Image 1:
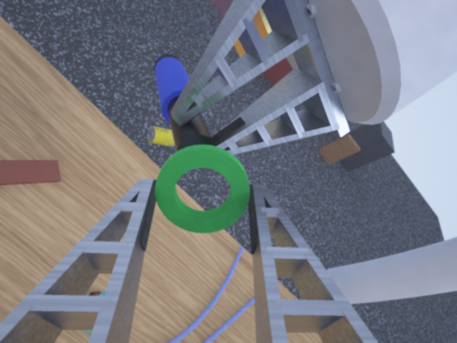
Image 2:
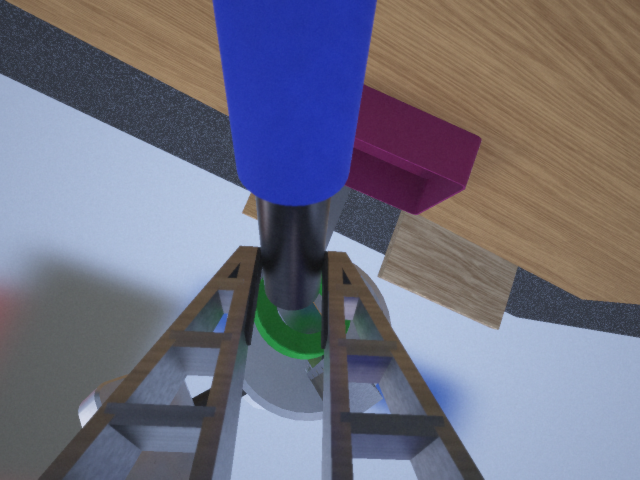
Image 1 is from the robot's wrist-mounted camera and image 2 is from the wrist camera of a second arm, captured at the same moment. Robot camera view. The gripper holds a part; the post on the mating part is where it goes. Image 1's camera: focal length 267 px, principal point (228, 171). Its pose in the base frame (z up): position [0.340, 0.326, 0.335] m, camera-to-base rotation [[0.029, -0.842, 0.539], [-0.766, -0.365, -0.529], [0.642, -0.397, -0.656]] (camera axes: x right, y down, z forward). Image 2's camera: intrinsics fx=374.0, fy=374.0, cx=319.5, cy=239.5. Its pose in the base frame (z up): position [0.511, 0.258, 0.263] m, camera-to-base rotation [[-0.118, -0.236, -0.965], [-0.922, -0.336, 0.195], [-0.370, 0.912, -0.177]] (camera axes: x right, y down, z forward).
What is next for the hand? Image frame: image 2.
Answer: Swing the part's tail end 18° right and 5° closer to the camera, pivoting on its leading end. Shift the part 4.3 mm left and 3.3 mm closer to the camera. Then push it straight on.
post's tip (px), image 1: (196, 152)
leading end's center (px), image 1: (203, 187)
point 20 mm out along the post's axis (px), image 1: (206, 181)
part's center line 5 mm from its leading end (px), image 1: (202, 193)
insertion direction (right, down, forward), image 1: [-0.27, -0.57, 0.78]
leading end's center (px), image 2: (305, 303)
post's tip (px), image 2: (292, 285)
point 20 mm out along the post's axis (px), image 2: (292, 317)
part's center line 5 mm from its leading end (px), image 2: (300, 309)
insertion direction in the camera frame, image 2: [0.06, -0.62, -0.78]
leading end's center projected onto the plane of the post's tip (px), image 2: (307, 276)
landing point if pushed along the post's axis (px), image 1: (196, 163)
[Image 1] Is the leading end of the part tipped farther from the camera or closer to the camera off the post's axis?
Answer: farther
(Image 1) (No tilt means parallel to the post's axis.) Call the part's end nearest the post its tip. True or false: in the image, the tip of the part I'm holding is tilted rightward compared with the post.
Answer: True
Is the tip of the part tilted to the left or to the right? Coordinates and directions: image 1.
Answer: The tip is tilted to the right.
